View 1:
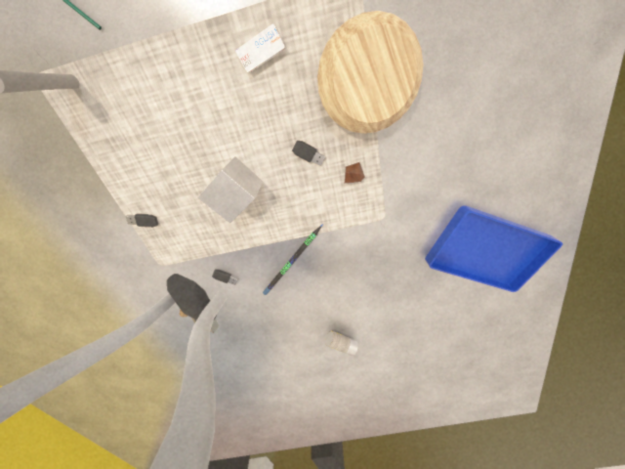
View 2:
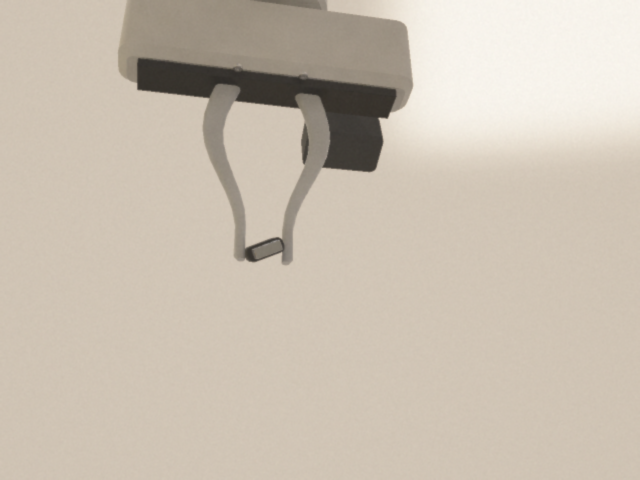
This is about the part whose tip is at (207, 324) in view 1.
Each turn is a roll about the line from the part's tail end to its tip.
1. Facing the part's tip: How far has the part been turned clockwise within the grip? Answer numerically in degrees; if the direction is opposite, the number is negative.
-25

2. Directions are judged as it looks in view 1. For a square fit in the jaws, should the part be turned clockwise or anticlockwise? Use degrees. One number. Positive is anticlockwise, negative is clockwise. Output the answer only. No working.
25

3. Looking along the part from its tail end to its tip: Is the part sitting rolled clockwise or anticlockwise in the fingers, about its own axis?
clockwise
